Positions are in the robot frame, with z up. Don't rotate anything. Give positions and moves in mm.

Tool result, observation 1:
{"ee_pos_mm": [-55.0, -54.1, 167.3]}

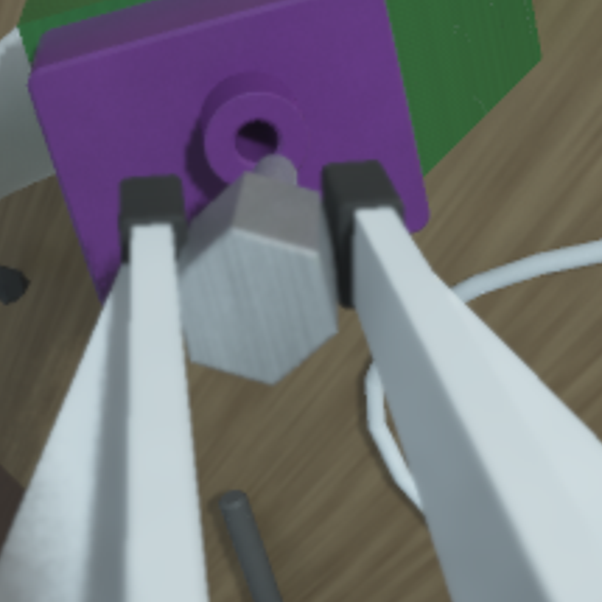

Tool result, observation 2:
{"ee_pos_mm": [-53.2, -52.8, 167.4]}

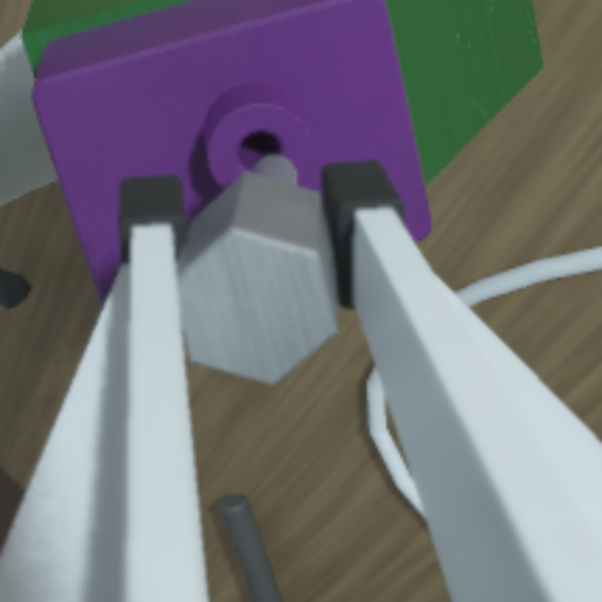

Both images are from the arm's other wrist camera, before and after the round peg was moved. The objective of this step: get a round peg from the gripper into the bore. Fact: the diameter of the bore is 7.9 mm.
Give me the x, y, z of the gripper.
[-53.2, -52.8, 167.4]
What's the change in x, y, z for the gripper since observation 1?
[1.8, 1.3, 0.1]
